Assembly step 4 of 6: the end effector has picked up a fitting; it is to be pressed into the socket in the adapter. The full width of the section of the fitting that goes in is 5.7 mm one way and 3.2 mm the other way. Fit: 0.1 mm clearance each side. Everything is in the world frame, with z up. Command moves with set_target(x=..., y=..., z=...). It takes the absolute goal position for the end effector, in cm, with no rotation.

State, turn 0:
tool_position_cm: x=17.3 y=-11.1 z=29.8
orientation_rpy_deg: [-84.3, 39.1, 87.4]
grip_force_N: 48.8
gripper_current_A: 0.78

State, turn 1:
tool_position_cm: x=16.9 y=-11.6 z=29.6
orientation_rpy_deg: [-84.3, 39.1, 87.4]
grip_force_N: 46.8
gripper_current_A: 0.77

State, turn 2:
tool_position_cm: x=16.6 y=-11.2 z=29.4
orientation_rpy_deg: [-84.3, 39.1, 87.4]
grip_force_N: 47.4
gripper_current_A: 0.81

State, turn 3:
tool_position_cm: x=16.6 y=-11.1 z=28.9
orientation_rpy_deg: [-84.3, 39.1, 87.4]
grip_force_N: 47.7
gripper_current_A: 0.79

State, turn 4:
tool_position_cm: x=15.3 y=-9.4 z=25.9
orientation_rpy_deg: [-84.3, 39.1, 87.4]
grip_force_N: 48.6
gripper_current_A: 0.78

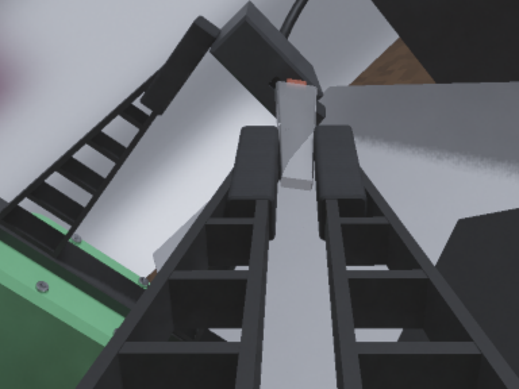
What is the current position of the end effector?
x=15.3 y=-9.4 z=25.9
